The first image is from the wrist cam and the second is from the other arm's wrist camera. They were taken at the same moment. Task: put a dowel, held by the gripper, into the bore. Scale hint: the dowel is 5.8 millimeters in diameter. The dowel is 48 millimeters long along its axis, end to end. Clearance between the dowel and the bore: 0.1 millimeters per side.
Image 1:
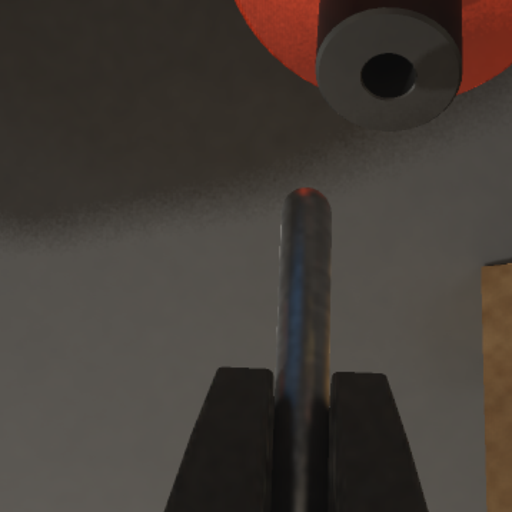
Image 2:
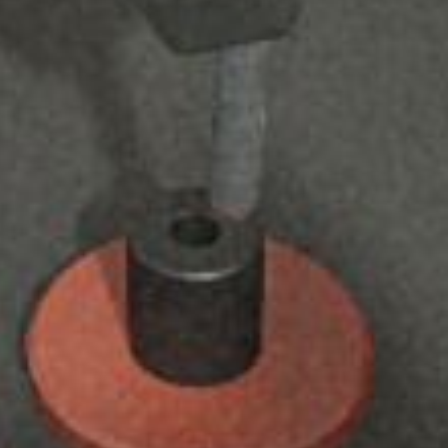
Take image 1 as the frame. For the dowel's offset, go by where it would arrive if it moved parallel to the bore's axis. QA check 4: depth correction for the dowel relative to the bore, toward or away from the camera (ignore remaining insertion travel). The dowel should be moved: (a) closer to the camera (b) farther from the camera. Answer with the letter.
a
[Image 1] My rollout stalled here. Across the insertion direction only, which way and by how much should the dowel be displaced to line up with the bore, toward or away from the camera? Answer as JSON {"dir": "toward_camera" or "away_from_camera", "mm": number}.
{"dir": "toward_camera", "mm": 6.7}
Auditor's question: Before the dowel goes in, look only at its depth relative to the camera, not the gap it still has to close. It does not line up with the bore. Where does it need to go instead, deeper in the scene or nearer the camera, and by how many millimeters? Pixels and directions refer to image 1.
Nearer the camera, 6.7 mm
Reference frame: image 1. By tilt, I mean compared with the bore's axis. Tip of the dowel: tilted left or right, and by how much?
Left by 1.8°
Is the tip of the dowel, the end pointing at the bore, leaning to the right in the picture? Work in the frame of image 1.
No
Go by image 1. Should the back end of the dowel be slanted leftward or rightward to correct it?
It should be slanted leftward.
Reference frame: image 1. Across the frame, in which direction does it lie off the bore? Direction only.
left
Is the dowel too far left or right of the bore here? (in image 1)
left
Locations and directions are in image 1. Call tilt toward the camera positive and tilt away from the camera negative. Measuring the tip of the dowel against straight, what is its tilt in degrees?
+2.3°
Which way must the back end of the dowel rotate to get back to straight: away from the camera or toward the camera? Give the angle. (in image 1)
Toward the camera, 2.3°
